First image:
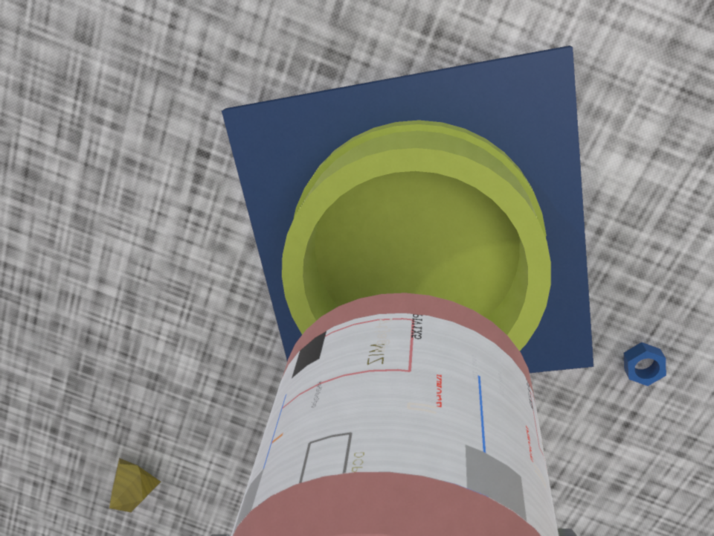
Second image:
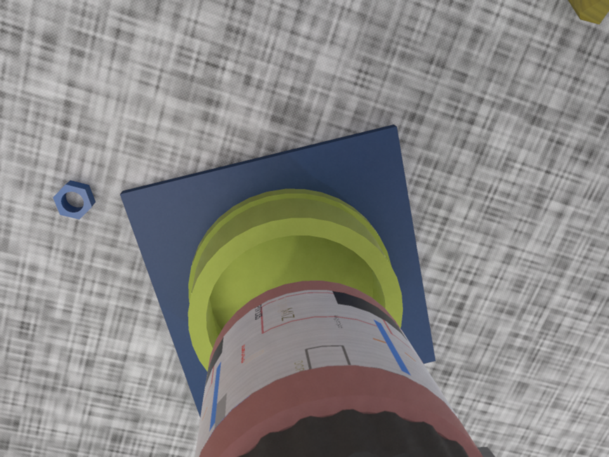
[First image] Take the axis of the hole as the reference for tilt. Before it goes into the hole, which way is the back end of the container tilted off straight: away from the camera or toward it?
The back end is tilted 7° away from the camera.
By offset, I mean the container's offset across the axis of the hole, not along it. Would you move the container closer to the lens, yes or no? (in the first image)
Yes
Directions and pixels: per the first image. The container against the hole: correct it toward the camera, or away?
toward the camera
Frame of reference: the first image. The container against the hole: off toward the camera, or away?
away
